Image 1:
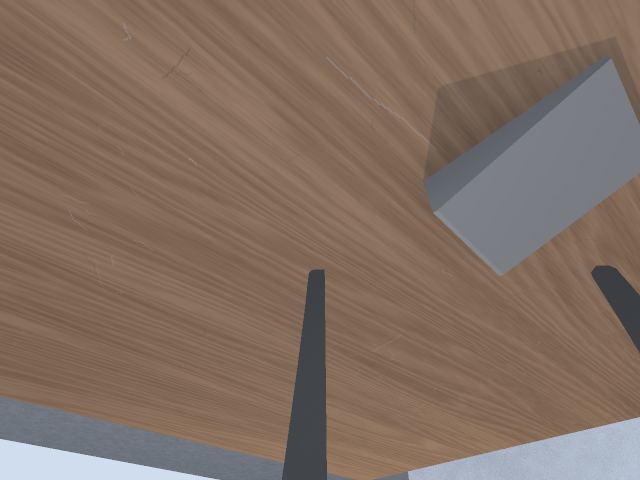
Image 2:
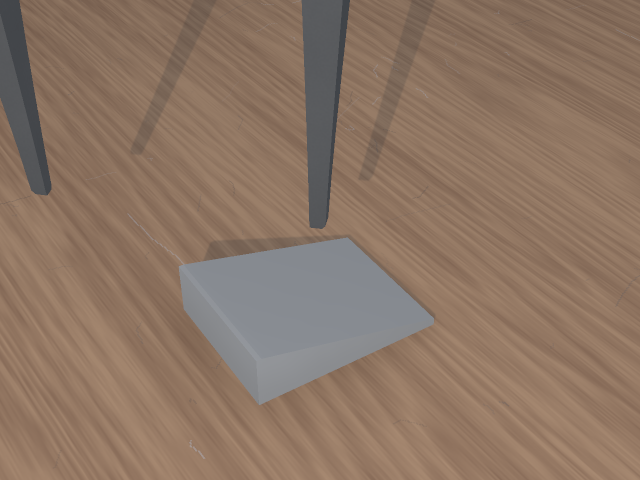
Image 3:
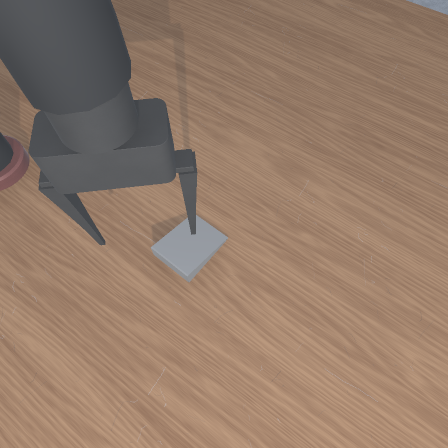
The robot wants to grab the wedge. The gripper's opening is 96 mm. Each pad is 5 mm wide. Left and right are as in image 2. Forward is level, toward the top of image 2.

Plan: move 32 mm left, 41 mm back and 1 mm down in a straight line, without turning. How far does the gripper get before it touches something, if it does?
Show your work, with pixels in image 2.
Path of the gripper's tip: [177, 207] to [62, 286]
Height above the table: 51 mm to 49 mm
Nothing is in the way.
Answer: All the way
